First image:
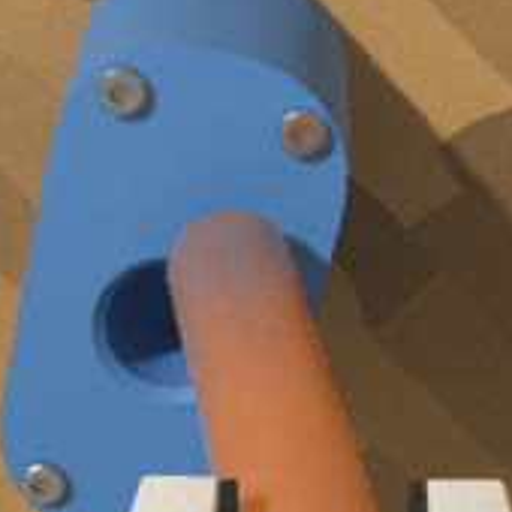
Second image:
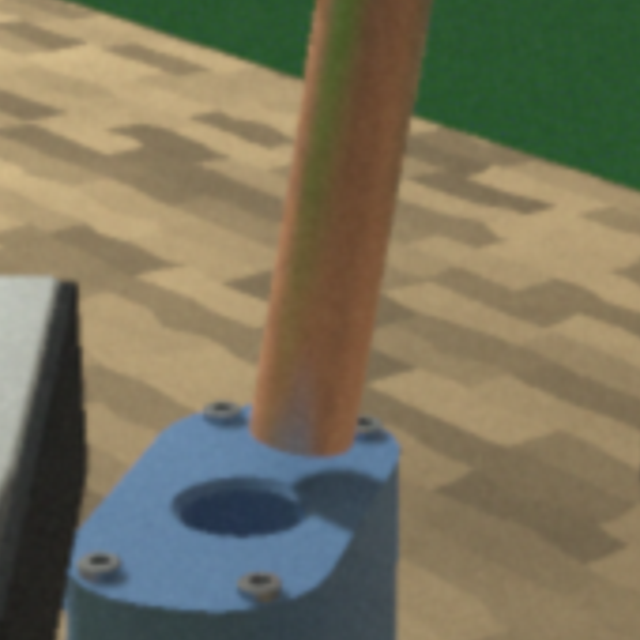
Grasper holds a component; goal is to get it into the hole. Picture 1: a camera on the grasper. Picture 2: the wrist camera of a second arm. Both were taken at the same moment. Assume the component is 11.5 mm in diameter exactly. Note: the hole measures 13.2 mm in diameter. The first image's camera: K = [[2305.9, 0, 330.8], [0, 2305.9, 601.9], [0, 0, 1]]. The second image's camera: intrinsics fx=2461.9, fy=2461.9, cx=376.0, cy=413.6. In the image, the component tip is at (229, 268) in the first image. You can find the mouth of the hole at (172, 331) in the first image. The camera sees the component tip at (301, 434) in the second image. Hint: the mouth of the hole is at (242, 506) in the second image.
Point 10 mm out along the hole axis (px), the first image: (165, 377)
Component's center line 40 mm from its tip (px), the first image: (287, 474)
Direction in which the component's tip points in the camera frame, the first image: [-0.15, -0.52, 0.84]
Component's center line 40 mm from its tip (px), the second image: (361, 80)
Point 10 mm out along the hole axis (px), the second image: (242, 419)
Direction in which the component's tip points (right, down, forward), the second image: [-0.17, 0.91, 0.38]
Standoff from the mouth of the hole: 4.7 mm
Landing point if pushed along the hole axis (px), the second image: (301, 474)
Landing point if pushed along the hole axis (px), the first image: (231, 248)
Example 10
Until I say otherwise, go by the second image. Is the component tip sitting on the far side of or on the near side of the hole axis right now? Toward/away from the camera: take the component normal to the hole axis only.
Far side
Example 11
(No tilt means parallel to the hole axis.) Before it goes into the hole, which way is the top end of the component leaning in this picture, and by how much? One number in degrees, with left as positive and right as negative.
-9°
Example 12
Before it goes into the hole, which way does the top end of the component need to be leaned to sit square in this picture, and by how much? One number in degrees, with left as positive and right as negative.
9°
